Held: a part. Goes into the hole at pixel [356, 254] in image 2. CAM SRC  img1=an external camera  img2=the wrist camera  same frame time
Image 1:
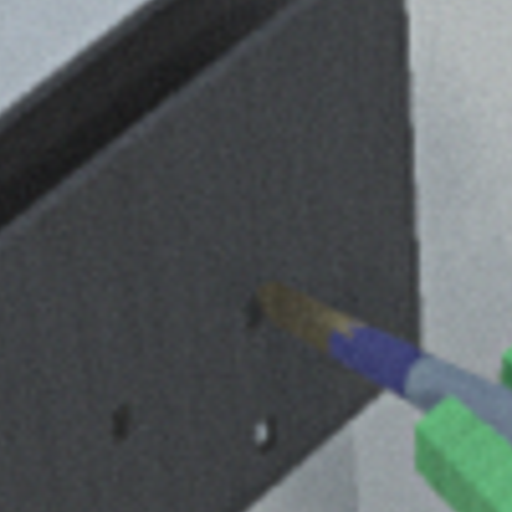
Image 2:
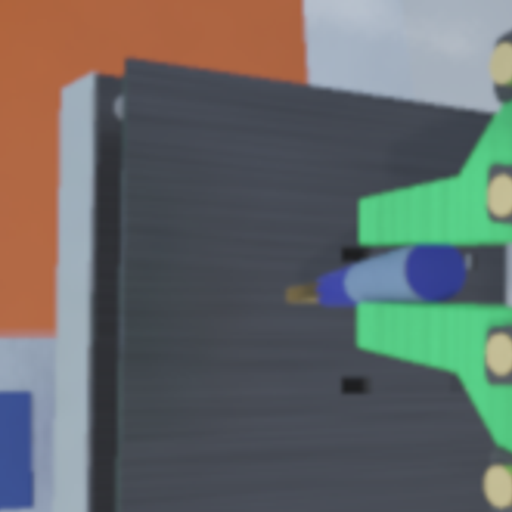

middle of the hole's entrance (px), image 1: (255, 312)
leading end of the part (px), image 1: (262, 295)
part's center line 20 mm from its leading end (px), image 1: (387, 361)
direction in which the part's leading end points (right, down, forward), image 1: [-0.79, -0.41, 0.46]
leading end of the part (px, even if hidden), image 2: (296, 296)
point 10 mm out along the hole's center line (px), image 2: (387, 250)
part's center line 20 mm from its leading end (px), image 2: (349, 286)
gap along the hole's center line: 10.8 mm
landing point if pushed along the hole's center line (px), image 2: (264, 299)
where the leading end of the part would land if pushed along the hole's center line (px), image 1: (197, 251)
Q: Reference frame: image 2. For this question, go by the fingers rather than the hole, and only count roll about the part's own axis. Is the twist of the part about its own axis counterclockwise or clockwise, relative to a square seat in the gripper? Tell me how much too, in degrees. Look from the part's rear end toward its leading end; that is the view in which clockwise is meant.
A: Unclear from this view: probably between 24 degrees clockwise and 5 degrees counterclockwise. A closer look or another angle would help.
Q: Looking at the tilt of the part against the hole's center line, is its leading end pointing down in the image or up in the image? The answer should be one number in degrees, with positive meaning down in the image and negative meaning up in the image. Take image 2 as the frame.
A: +3
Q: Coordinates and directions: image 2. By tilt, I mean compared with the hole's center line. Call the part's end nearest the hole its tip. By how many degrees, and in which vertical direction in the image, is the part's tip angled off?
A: 3° down
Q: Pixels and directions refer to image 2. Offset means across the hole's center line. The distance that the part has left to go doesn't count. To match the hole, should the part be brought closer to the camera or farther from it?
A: Farther
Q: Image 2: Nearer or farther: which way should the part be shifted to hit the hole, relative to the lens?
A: Farther
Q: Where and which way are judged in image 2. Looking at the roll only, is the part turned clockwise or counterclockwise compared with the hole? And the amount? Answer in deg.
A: Unclear from this view: somewhere between 20 degrees clockwise and 9 degrees counterclockwise. A closer look or another angle would help.
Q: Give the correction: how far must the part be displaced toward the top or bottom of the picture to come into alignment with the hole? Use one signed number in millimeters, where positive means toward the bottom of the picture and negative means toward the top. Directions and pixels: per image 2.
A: -6.1 mm
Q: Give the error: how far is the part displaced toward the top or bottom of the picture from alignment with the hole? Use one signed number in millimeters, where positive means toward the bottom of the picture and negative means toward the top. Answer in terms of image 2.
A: +6.1 mm
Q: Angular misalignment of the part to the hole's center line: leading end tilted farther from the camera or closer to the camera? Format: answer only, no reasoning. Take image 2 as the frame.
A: farther
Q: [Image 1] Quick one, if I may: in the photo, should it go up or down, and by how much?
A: Down, 2.2 mm
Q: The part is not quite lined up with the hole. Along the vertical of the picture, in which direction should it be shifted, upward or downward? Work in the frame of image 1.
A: Downward
